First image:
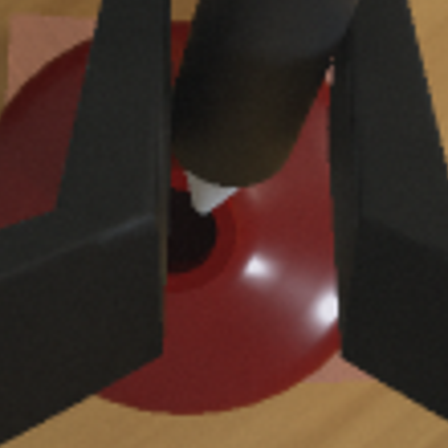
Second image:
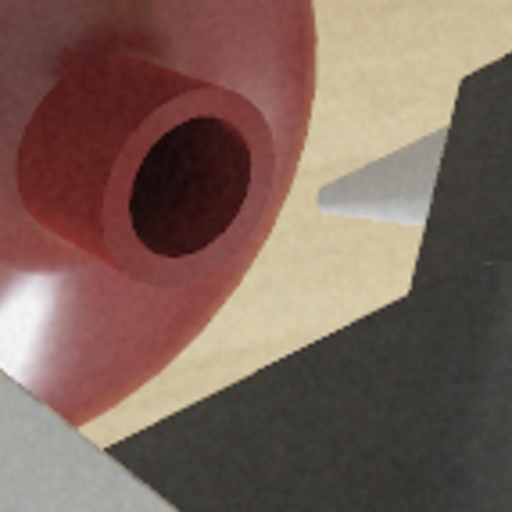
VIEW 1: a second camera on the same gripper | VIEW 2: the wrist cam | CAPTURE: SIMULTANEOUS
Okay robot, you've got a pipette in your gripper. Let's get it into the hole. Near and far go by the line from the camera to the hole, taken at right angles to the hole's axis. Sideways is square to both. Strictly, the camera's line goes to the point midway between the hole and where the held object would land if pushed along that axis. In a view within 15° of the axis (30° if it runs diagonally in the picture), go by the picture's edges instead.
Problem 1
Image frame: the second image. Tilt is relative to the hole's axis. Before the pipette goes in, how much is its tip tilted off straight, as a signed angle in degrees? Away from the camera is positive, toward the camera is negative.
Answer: -15°
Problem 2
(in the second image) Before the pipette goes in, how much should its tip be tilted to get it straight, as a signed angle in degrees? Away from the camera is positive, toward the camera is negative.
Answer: +15°
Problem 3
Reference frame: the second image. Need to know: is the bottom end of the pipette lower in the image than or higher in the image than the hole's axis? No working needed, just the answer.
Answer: Higher
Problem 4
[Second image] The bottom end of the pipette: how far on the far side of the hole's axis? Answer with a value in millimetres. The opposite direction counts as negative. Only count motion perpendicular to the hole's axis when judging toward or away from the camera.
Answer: 4
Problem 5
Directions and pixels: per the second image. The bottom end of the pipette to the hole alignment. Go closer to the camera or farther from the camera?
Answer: Closer
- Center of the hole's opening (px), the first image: [171, 231]
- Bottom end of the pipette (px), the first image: [202, 205]
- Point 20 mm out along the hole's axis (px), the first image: [162, 243]
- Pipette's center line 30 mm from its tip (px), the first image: [252, 66]
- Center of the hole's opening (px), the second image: [192, 185]
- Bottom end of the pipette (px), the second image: [324, 198]
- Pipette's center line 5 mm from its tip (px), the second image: [380, 188]
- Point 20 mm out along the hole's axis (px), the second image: [321, 244]
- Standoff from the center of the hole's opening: 11 mm
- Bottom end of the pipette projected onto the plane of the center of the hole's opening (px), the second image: [252, 168]
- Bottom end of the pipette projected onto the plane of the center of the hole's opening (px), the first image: [204, 201]
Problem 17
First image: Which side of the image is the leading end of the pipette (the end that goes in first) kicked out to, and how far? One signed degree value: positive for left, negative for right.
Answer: 8°
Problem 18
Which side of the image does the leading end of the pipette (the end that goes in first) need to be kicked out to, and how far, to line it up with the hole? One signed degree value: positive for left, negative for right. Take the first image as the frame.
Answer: -8°
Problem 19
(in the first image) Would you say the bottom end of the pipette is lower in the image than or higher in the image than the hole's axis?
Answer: Higher
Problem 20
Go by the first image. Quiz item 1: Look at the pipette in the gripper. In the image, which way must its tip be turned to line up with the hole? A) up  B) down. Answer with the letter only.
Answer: A
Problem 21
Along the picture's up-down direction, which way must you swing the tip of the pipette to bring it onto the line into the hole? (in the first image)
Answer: Upward
